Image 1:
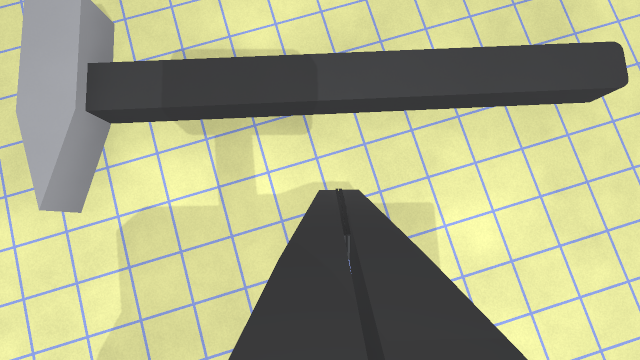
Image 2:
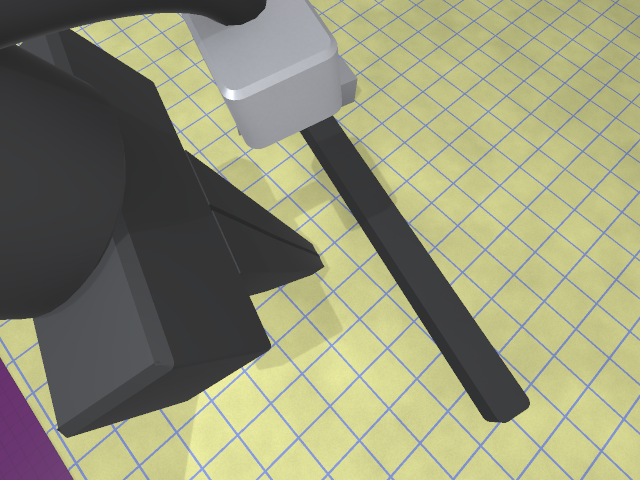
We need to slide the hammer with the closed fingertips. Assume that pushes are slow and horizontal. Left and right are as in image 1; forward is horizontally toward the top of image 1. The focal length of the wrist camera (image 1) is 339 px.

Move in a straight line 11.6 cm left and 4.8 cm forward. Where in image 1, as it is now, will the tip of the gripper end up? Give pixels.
(90, 95)

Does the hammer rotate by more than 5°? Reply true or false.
false
